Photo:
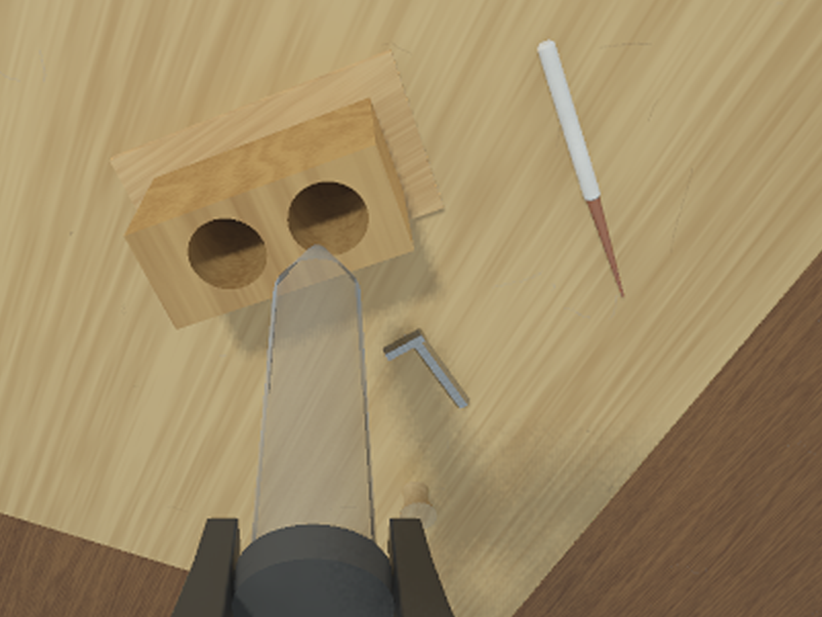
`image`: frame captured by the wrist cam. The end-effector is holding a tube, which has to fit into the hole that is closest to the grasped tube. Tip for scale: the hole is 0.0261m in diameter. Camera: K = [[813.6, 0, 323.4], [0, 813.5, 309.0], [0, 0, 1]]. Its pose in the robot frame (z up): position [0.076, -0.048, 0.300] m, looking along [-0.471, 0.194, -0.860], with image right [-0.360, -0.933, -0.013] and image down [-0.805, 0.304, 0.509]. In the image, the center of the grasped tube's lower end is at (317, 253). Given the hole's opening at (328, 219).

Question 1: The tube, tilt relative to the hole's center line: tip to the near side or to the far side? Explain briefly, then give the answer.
If it were straight, the tube would be seen about 27° from end-on
It's seen about 32° from end-on
Its tail end leans 32 - 27 = 5° to the far side, so its tip points to the near side
Answer: Near side
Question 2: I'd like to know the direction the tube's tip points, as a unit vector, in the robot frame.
[0.09, -0.02, -1.00]
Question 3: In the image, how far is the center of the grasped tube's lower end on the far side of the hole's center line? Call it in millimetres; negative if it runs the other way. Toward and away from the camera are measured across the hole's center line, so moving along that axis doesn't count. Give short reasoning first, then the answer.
Tip at (317, 253), hole at (328, 219)
Gap along the axis ≈ 38.2 mm
Pushed straight in, it lands at (319, 199)
Its miss has a component of 20.3 px to the near side
Scale that way ≈ 2.91 px/mm
Offset = 20.3 / 2.91 = 7.0 mm
Answer: -7.0
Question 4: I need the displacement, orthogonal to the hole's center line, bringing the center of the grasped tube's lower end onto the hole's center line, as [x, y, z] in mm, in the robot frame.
[-7.5, 0.1, 0.0]
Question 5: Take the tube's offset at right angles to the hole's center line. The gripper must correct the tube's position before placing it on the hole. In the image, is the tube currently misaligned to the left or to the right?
To the left
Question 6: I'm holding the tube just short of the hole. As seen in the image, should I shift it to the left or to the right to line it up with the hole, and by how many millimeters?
To the right, 2.8 mm
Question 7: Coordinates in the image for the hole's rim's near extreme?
(329, 181)
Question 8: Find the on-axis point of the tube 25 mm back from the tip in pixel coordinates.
(316, 306)
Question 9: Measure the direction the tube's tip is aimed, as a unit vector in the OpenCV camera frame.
[0.00, -0.59, 0.81]
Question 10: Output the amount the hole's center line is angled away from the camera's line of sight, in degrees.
24
